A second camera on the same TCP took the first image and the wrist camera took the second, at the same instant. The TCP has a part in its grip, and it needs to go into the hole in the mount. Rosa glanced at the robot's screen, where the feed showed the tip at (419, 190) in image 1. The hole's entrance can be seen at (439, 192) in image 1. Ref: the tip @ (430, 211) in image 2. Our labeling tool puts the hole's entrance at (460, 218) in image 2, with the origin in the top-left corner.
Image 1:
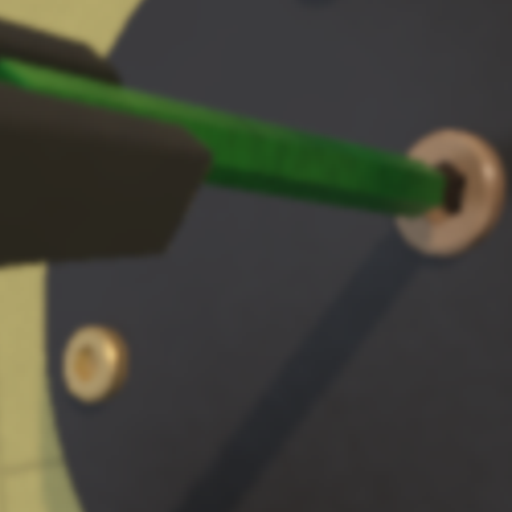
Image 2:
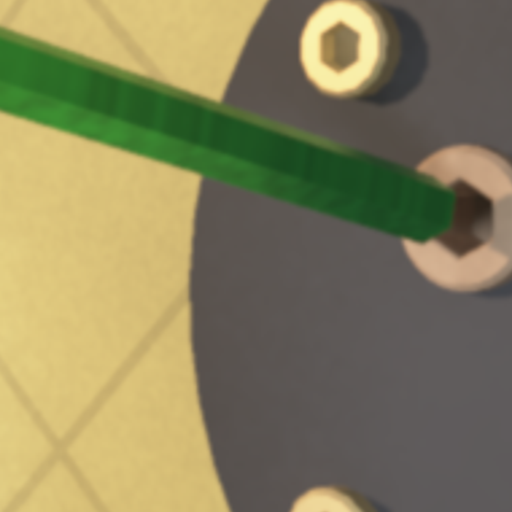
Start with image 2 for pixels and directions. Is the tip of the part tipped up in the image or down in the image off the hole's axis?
down

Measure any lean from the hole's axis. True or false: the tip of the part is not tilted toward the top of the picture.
True

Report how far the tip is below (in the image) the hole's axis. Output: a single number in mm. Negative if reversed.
-1

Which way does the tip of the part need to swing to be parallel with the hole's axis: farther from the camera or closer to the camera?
farther
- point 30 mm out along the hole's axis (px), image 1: (126, 139)
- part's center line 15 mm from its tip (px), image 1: (324, 170)
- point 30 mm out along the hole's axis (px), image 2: (128, 236)
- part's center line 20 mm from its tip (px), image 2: (187, 131)
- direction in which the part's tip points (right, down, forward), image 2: [0.81, 0.20, 0.55]
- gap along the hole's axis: 3 mm
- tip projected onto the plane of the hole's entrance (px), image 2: (457, 210)
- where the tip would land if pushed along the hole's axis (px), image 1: (445, 194)
